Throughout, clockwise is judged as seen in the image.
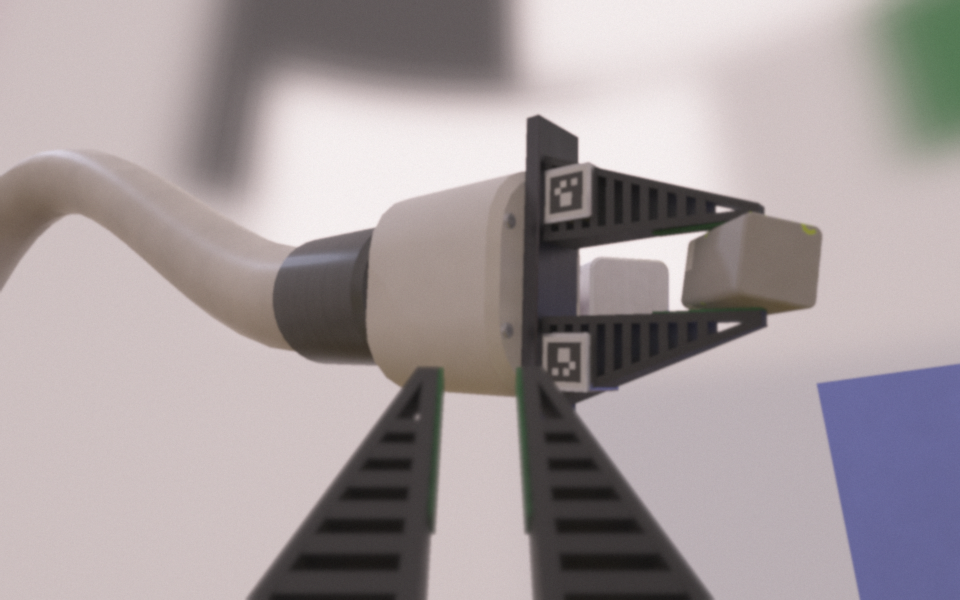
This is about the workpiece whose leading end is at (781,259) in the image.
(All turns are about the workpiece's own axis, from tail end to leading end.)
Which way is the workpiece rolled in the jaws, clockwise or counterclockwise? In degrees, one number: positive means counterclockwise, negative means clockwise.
-9
